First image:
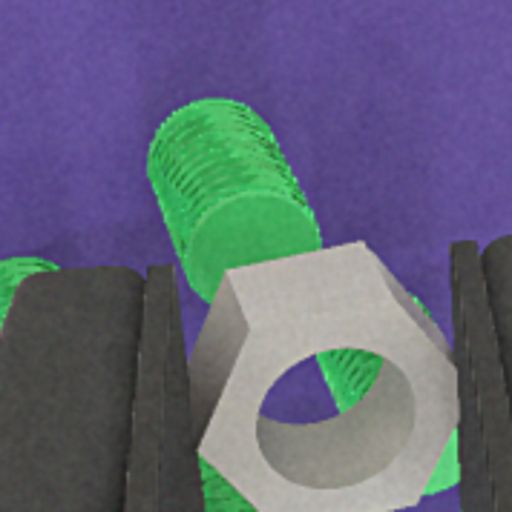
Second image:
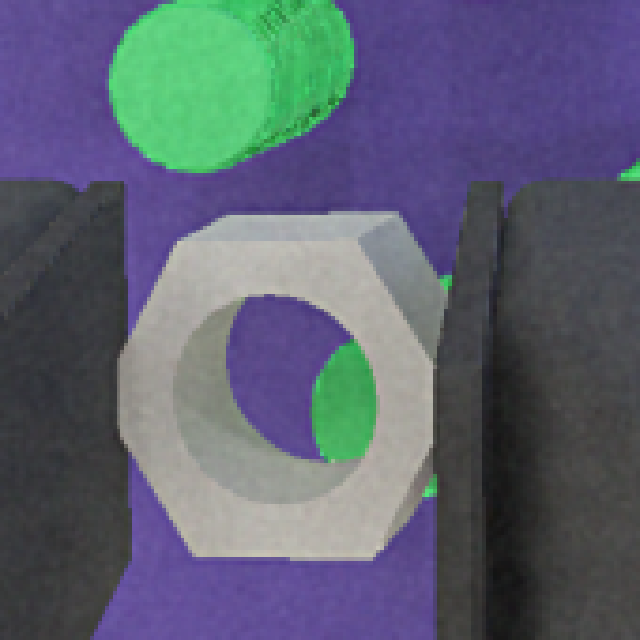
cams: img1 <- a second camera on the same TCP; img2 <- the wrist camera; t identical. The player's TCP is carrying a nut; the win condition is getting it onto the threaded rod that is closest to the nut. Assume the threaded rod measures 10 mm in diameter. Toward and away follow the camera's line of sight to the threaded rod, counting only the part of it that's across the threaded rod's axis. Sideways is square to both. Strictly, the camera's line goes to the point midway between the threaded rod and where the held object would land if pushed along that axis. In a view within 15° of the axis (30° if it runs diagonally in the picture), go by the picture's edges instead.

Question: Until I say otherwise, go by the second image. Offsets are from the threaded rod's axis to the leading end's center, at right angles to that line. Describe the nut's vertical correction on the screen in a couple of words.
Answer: Move it down

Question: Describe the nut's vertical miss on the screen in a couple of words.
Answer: Too far up

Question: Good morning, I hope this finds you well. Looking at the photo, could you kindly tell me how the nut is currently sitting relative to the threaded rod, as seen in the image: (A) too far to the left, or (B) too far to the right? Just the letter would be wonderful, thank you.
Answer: A
